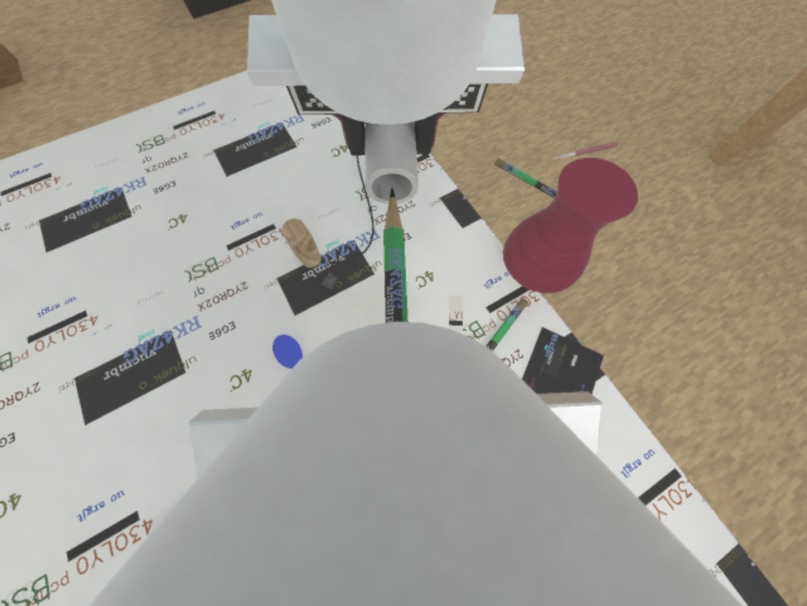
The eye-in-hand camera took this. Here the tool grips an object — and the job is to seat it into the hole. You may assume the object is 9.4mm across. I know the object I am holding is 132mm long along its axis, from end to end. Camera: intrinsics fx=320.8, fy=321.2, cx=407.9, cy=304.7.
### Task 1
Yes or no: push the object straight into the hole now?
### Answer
Yes. It's lined up and straight, so push it straight in.
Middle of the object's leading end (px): [392, 188]
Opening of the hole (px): [392, 188]
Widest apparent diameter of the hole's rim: 41 px
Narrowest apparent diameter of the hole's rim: 27 px
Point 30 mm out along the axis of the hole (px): [394, 250]
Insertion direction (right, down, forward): [-0.05, -0.94, 0.32]
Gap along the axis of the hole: 0 mm
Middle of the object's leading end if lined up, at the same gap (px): [392, 188]
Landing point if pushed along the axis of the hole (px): [392, 188]
